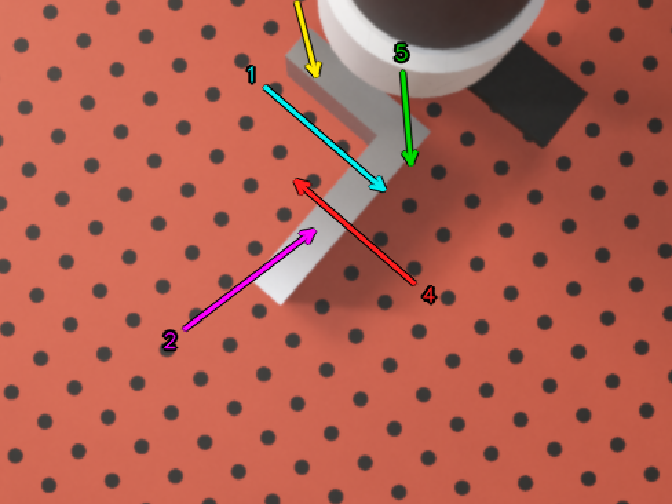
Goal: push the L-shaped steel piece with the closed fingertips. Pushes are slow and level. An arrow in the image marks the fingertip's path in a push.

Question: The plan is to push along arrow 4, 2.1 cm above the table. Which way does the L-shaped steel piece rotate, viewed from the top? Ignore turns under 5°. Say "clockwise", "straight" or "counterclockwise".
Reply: clockwise
